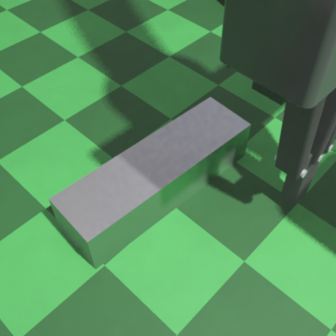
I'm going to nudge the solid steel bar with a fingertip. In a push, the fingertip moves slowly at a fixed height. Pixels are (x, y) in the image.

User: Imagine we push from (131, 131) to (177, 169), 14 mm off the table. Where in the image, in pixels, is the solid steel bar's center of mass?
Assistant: (158, 174)

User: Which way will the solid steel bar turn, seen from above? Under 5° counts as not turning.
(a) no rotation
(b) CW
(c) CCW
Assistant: b
